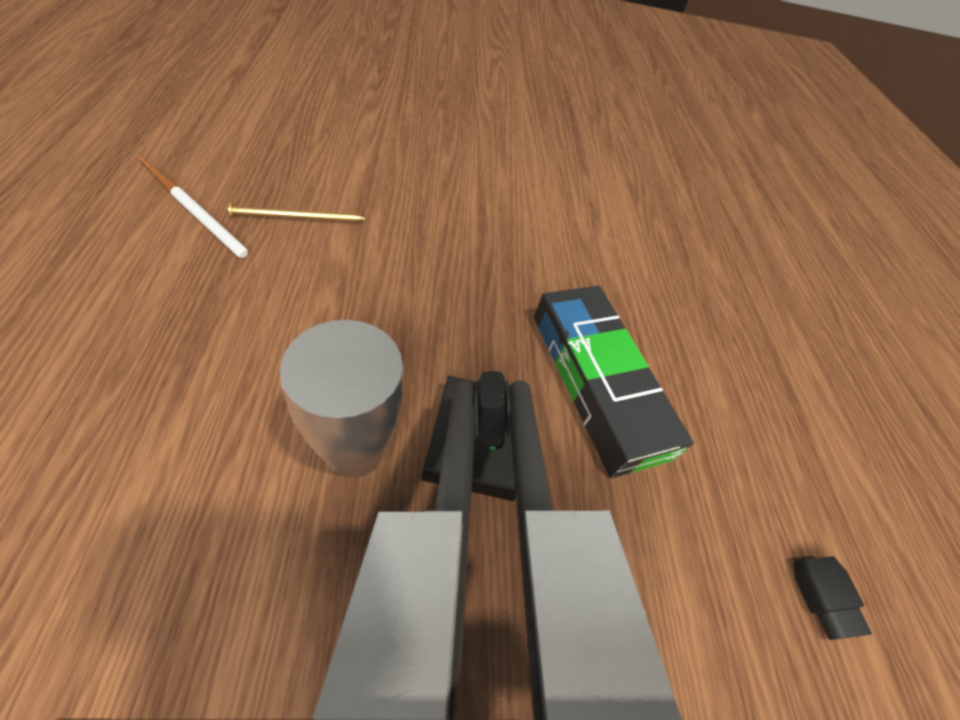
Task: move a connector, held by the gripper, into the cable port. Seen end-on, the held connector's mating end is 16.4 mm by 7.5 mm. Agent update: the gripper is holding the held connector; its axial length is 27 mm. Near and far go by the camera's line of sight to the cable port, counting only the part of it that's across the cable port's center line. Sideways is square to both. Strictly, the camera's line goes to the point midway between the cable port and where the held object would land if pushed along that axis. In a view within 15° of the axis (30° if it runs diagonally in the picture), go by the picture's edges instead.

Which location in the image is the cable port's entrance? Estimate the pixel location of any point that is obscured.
(496, 430)
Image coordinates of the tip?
(492, 428)
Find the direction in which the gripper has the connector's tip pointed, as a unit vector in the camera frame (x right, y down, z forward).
[0.02, 0.61, 0.79]
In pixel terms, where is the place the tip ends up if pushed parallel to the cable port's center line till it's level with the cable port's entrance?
(488, 438)
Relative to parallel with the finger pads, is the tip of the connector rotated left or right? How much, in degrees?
0.0 deg
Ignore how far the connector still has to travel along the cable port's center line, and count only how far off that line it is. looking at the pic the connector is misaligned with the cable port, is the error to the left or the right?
to the left
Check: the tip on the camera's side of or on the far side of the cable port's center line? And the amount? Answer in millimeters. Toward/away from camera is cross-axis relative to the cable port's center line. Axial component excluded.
4.8 mm to the camera's side
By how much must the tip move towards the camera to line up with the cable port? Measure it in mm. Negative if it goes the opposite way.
-4.8
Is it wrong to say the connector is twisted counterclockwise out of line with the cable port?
No
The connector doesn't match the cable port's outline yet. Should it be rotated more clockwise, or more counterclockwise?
It should be rotated more clockwise.
